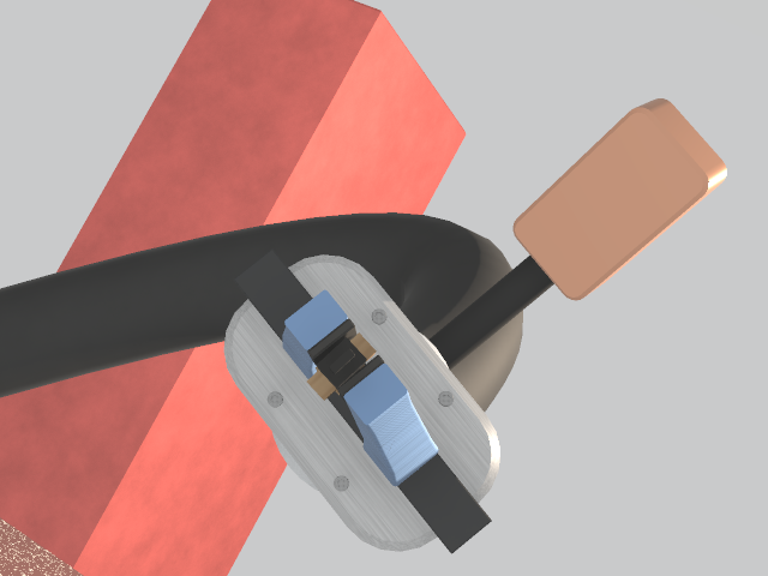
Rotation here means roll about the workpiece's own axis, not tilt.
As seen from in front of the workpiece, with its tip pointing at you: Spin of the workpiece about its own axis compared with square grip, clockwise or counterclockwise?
counterclockwise
